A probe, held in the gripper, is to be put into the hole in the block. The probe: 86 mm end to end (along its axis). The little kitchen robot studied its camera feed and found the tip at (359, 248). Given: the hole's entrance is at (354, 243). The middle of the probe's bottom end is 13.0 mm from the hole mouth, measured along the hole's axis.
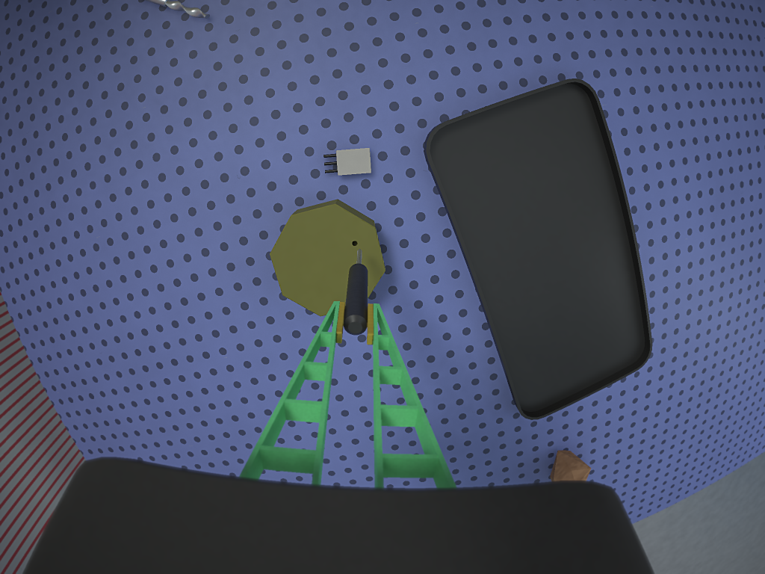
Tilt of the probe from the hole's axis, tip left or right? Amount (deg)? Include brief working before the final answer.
Tip at (359, 248)
50 mm back along its center line: (357, 287)
If it were straight, that would be at (359, 272)
The difference has a component of 2.1 px left
At about 2.11 px/mm, that's 2.1 / 2.11 = 1.0 mm
Its tail end leans asin(1.0 / 50) = 1° that way, so its tip points right
So: Right, 1°
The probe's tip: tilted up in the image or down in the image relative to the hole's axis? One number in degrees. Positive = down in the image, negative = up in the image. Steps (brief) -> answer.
Tip at (359, 248)
50 mm back along its center line: (357, 287)
If it were straight, that would be at (359, 272)
The difference has a component of 15.0 px down in the image
At about 2.02 px/mm, that's 15.0 / 2.02 = 7.4 mm
Its tail end leans asin(7.4 / 50) = 9° that way, so its tip points up in the image
So: -9
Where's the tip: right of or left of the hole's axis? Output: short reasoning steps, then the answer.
Tip at (359, 248), hole at (354, 243)
Gap along the axis ≈ 13.0 mm
Pushed straight in, it lands at (359, 244)
Its miss has a component of 5.2 px right
Scale that way ≈ 1.63 px/mm
Offset = 5.2 / 1.63 = 3.2 mm
So: Right
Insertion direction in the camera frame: [-0.05, -0.30, 0.95]
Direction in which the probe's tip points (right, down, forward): [-0.03, -0.44, 0.90]
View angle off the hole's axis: 12°
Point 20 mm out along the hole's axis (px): (354, 251)
